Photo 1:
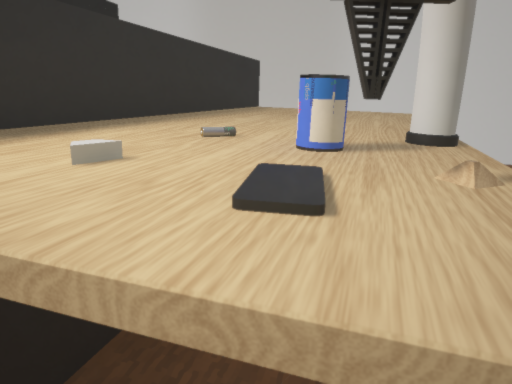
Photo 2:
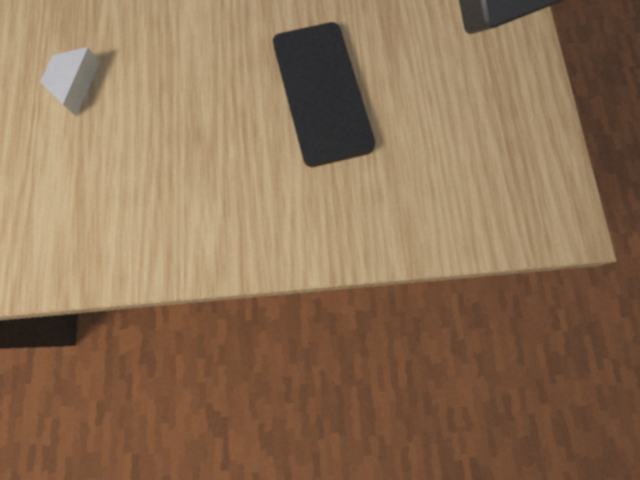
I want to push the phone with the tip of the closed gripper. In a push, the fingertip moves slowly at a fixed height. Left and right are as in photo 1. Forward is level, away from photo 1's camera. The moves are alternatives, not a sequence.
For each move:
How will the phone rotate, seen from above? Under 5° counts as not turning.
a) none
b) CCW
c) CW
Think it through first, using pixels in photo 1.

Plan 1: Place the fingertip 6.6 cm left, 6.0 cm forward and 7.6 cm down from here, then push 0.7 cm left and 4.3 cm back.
Center of mass: (284, 184)
Path: (291, 163) to (288, 171)
Looking along the push, its line passes 0.1 cm right of the center of mass.
That leaves almost no lever to turn it.
Answer: a

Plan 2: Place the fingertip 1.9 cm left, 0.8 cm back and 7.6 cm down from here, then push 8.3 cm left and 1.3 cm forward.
Center of mass: (284, 184)
Path: (346, 178) to (260, 173)
Looking along the push, its line passes 4.0 cm right of the center of mass.
Pushing on the right turns it counterclockwise.
Answer: b

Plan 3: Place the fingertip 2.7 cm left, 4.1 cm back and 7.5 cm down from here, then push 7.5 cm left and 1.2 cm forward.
Center of mass: (284, 184)
Path: (345, 186) to (261, 180)
Looking along the push, its line passes 0.6 cm right of the center of mass.
Pushing on the right turns it counterclockwise.
Answer: b
